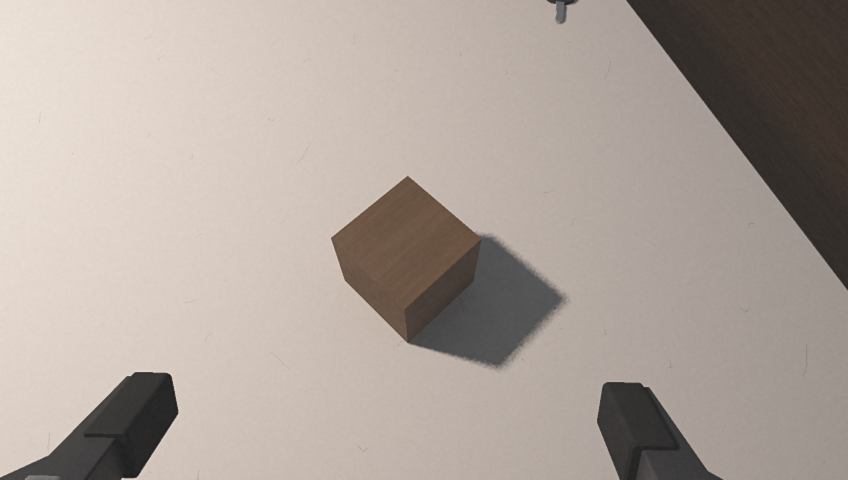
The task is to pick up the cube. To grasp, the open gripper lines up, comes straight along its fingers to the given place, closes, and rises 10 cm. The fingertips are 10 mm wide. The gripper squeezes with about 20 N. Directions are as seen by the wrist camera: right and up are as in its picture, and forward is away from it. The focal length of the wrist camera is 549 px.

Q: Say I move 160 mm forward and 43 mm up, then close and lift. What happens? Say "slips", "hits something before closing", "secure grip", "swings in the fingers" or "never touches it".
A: secure grip

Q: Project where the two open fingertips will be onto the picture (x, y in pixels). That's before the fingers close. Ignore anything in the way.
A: (313, 228) and (503, 231)

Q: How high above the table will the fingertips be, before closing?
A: 31 mm

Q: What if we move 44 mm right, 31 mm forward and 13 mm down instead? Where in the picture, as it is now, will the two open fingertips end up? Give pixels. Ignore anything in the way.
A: (372, 409) and (714, 416)

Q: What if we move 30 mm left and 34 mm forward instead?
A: (125, 361) and (459, 368)
